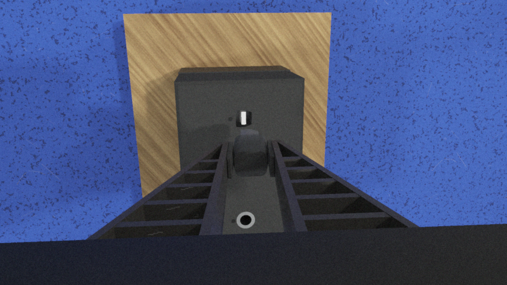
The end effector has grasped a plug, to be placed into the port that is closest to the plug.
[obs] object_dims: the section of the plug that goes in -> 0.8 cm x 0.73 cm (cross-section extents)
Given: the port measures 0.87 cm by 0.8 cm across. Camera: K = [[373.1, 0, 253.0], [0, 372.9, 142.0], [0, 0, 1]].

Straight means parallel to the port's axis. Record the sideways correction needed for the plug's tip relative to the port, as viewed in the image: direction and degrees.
Left, 6°
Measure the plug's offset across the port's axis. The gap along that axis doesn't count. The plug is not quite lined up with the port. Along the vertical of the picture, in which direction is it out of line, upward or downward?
Downward
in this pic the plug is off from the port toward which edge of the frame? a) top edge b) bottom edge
b
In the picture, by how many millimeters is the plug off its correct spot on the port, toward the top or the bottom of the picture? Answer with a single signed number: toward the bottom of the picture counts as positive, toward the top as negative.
+2 mm
